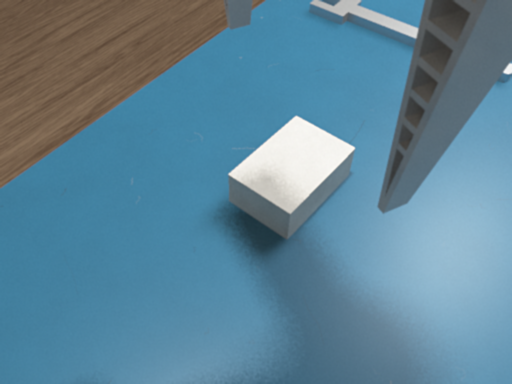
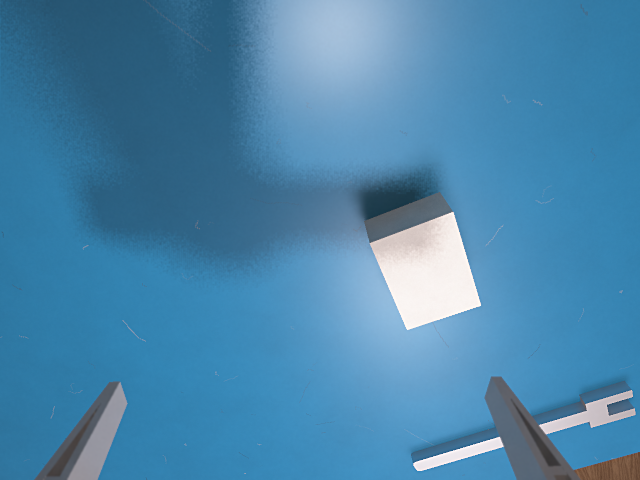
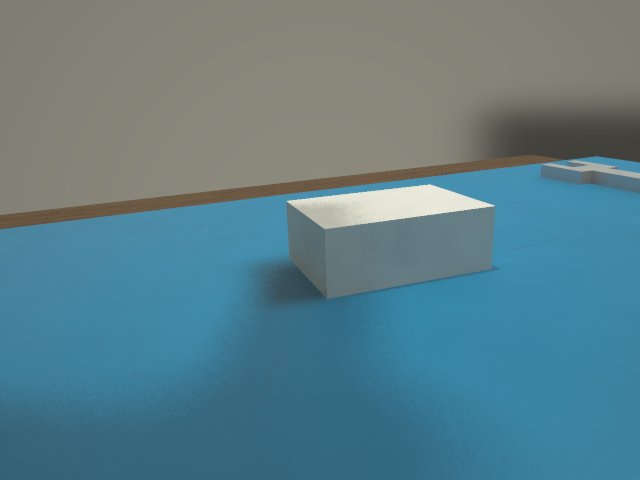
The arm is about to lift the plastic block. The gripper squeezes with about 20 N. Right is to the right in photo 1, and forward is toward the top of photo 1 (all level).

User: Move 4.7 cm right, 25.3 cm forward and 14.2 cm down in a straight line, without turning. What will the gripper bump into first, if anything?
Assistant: Nothing
